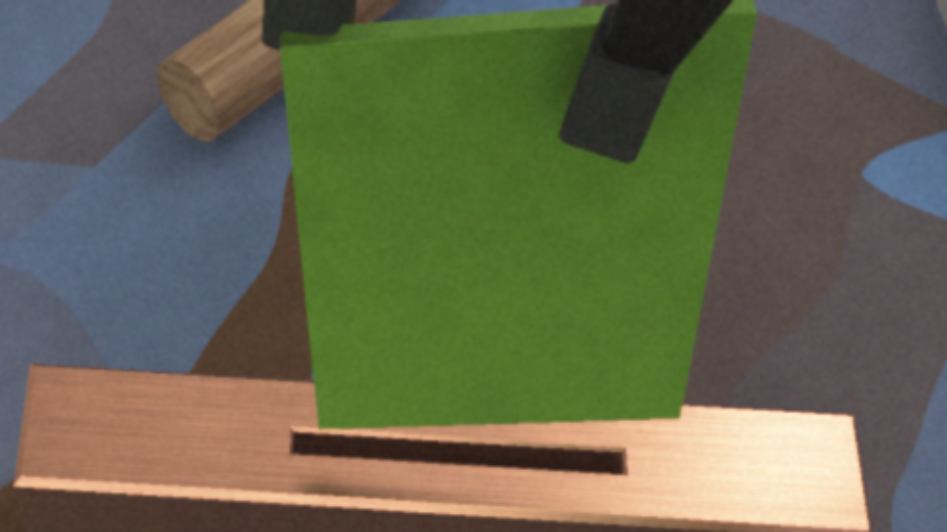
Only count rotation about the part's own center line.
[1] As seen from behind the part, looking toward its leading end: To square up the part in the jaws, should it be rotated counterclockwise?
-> No
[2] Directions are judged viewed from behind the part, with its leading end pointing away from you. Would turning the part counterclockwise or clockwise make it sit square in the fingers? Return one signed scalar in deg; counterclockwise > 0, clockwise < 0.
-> -18
